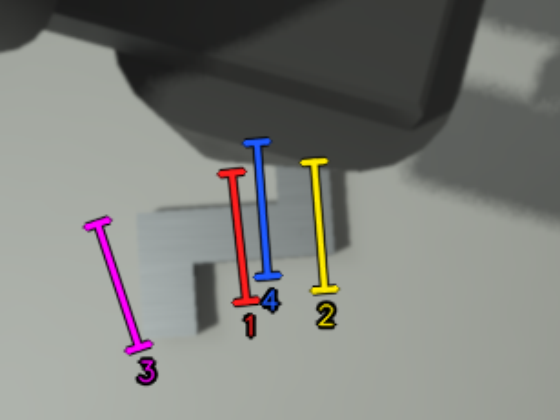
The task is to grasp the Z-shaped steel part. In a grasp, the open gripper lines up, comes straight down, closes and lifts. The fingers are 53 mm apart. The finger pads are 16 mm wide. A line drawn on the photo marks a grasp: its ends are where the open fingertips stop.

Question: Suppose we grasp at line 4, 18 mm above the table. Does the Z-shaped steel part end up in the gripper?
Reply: No.
